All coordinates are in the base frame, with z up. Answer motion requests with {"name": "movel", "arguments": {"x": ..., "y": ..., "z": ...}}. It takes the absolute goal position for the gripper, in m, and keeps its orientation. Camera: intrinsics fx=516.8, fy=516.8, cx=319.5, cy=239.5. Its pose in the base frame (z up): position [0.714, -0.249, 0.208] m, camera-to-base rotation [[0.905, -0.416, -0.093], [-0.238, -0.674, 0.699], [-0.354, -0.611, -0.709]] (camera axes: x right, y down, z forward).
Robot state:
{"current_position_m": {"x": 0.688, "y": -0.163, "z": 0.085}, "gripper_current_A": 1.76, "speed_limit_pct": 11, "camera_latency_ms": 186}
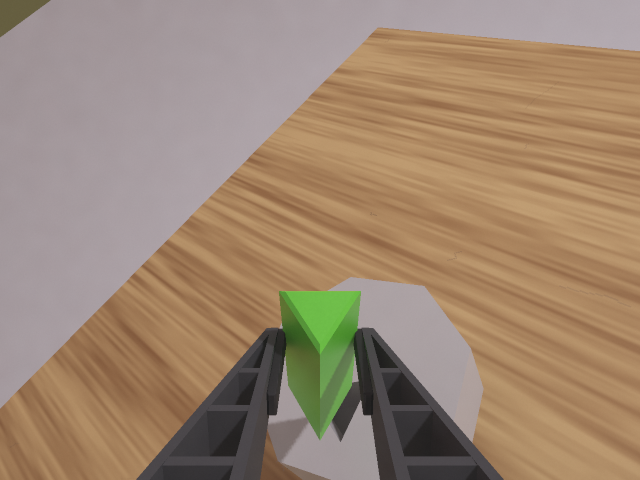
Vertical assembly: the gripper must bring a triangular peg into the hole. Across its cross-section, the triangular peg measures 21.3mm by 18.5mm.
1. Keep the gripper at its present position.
{"name": "movel", "arguments": {"x": 0.688, "y": -0.163, "z": 0.085}}
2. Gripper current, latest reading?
1.76 A
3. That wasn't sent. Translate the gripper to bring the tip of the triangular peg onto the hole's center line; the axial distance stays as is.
{"name": "movel", "arguments": {"x": 0.690, "y": -0.155, "z": 0.085}}
